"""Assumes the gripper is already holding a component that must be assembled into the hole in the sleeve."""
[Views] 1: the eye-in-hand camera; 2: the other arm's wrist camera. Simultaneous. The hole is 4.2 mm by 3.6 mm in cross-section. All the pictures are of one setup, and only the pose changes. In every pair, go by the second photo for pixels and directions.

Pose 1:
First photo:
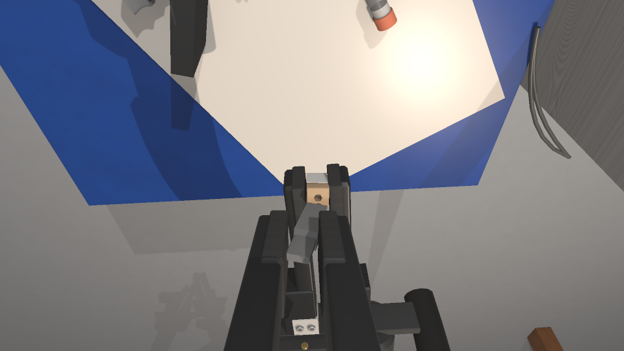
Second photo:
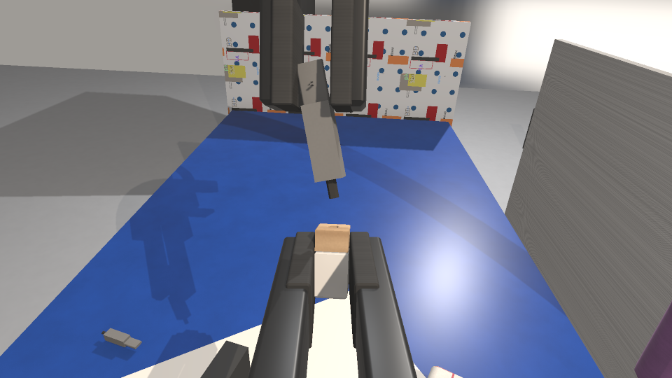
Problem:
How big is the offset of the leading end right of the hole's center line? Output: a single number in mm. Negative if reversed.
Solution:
0.1
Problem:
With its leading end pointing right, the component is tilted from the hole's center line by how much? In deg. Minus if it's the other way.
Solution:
12
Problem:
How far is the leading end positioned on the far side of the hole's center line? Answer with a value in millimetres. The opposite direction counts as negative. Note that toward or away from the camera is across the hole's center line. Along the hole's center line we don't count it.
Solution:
0.0
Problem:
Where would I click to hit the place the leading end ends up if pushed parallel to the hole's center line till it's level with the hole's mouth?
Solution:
x=333, y=226

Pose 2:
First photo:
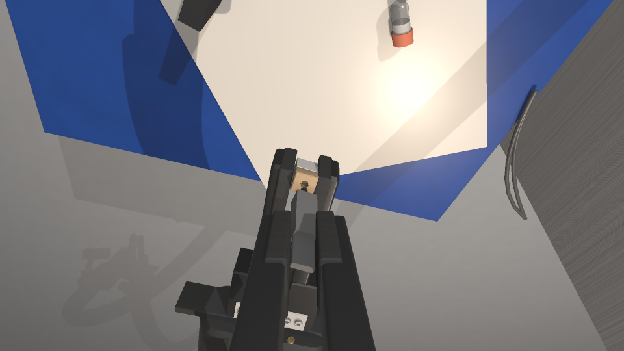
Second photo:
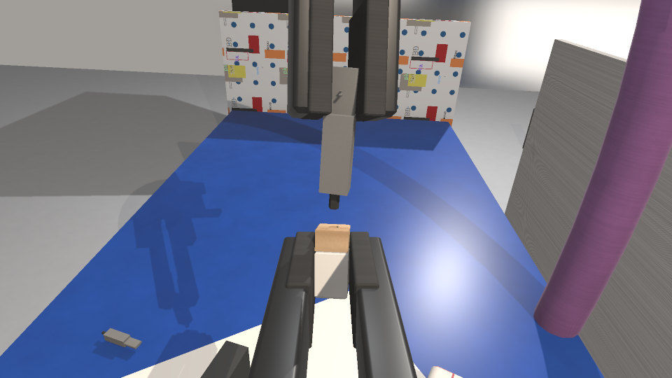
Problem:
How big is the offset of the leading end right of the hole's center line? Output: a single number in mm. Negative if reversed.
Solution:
0.0
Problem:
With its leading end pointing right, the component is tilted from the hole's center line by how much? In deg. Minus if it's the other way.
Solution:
-3
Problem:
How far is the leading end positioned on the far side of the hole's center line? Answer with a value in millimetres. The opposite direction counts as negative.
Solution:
-0.1
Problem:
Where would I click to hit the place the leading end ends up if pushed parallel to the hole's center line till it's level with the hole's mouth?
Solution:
x=333, y=226
